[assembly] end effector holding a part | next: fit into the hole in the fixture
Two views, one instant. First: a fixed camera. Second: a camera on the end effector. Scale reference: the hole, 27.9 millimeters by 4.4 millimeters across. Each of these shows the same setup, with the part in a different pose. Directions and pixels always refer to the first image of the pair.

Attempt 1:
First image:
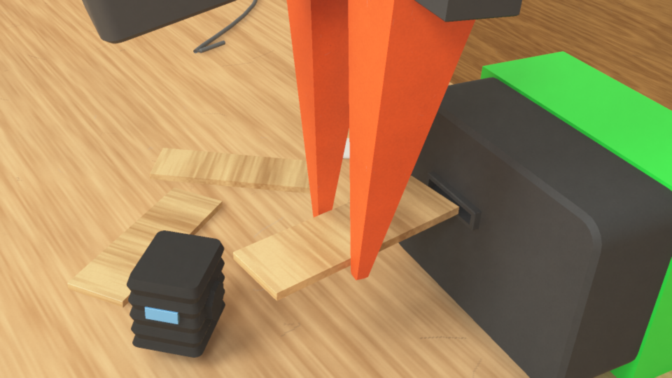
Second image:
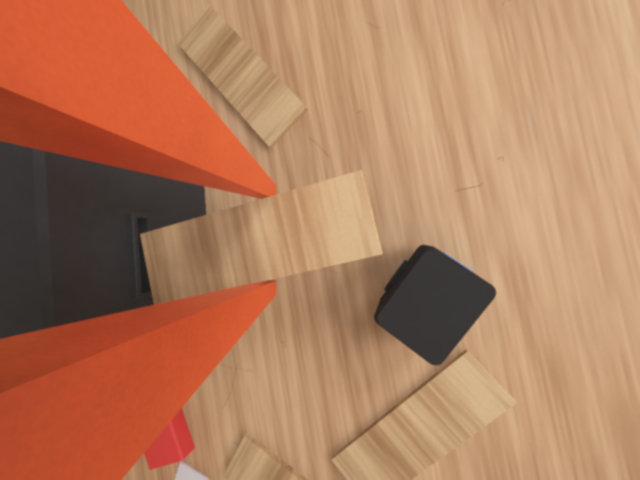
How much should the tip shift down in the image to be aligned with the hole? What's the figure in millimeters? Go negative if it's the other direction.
4
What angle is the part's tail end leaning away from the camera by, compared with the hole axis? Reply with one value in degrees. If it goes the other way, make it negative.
-5
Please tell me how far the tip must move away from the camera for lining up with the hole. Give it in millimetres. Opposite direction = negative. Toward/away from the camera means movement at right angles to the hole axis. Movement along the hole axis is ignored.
-4
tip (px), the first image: x=434, y=194
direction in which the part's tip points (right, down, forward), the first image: [0.79, -0.33, 0.51]

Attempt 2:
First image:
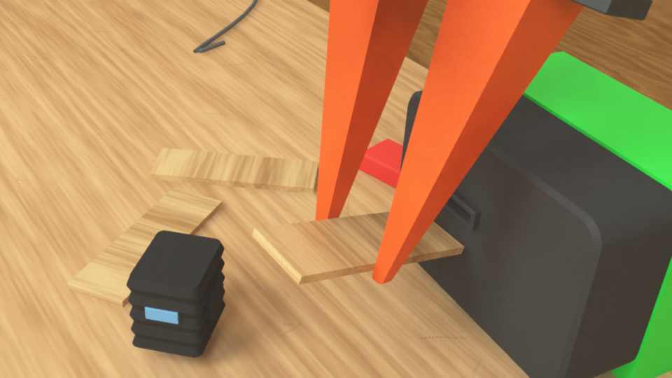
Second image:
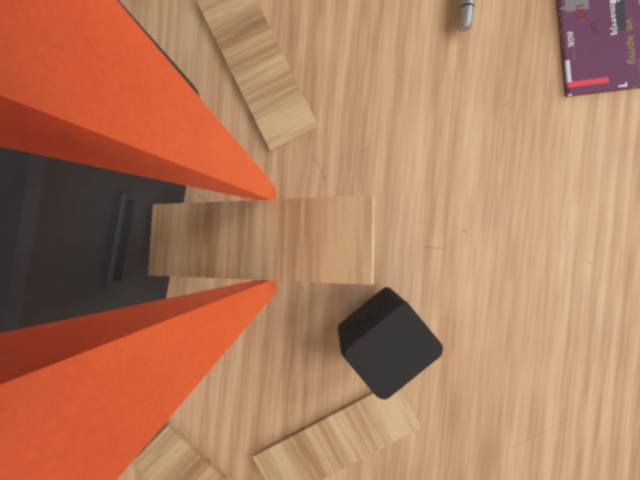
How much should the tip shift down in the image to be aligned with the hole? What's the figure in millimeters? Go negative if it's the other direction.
-10
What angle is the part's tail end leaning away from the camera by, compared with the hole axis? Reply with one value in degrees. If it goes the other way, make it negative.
-19
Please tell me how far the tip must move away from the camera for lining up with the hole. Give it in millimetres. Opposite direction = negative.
-8
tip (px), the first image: x=439, y=230
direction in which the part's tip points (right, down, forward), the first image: [0.72, -0.07, 0.69]

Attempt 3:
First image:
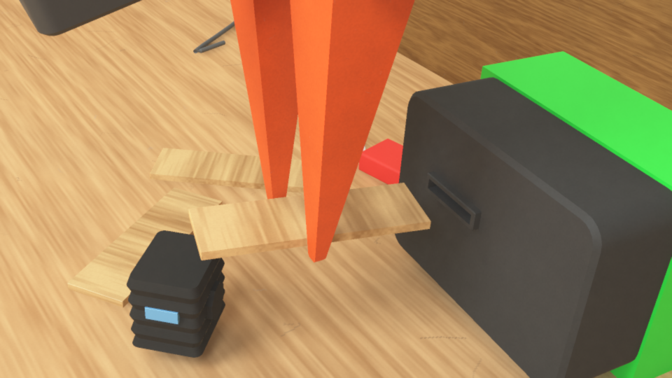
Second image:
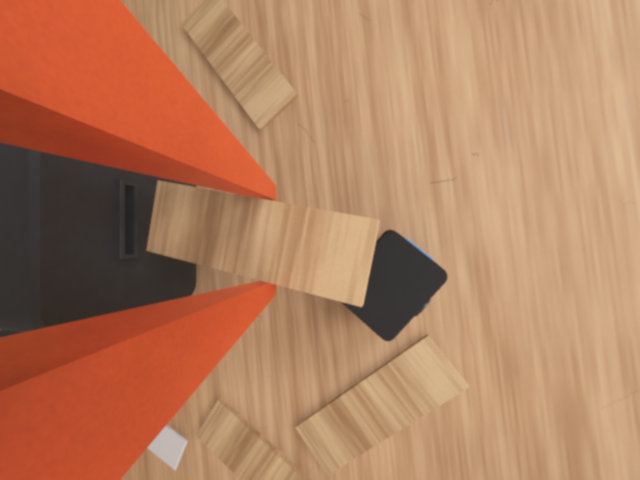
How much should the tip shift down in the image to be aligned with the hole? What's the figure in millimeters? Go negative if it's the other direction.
2
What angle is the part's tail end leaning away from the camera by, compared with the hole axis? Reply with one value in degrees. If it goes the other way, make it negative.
9
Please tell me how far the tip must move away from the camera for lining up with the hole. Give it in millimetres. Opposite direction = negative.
3
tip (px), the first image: x=416, y=204
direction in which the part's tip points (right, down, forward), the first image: [0.96, -0.12, 0.27]

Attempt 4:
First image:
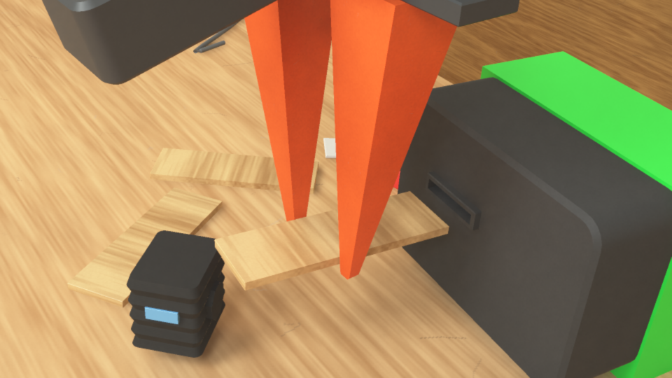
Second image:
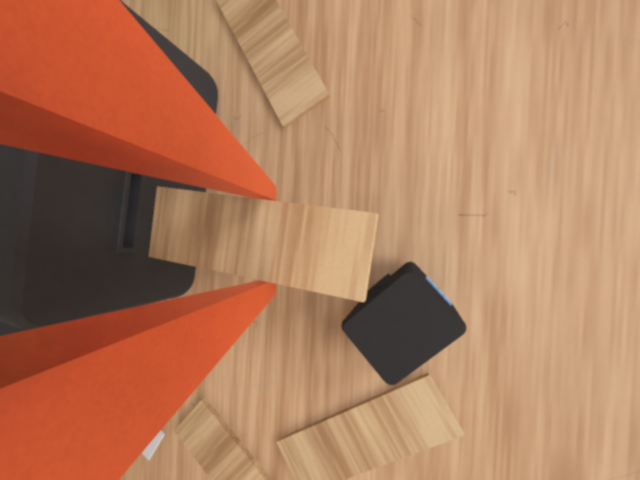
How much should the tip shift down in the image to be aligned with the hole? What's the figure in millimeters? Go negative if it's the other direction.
-2
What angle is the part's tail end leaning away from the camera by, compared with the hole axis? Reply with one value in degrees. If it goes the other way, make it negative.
-1
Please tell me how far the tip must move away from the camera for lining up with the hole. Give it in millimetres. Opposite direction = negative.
-5
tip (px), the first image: x=428, y=211
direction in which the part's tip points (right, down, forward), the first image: [0.88, -0.21, 0.43]

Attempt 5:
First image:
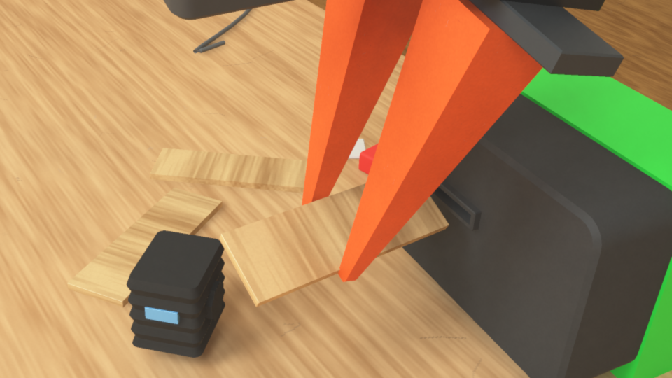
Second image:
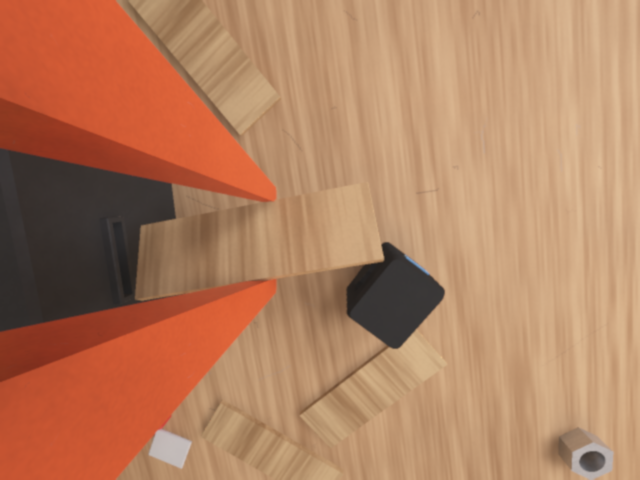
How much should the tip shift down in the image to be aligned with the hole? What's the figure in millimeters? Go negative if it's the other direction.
3
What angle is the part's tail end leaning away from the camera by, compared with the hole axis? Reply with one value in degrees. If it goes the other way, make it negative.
-6
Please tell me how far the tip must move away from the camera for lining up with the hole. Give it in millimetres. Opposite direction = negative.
2
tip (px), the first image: x=428, y=197
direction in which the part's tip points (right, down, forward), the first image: [0.80, -0.28, 0.52]

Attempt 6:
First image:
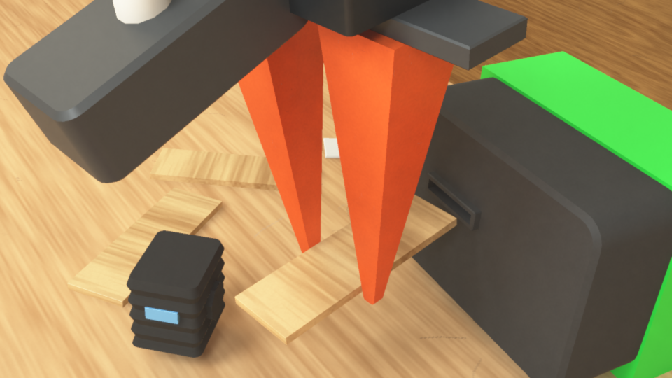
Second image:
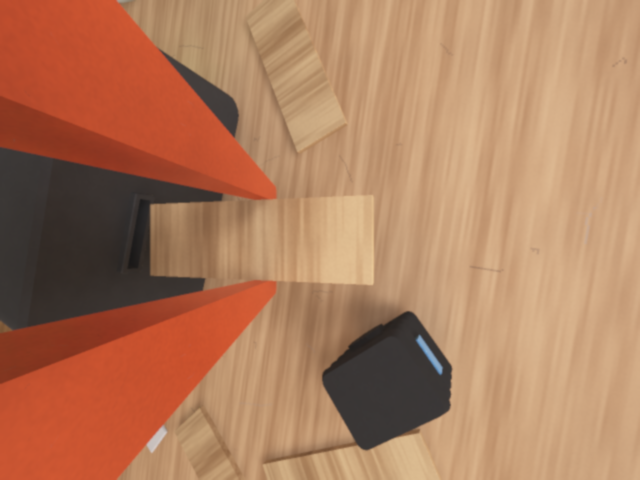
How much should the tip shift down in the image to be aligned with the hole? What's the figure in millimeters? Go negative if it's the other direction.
0
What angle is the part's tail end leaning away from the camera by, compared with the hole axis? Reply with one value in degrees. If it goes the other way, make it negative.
-6
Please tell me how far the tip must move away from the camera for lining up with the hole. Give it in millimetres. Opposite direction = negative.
0
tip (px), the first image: x=430, y=206
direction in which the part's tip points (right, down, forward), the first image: [0.73, -0.44, 0.51]
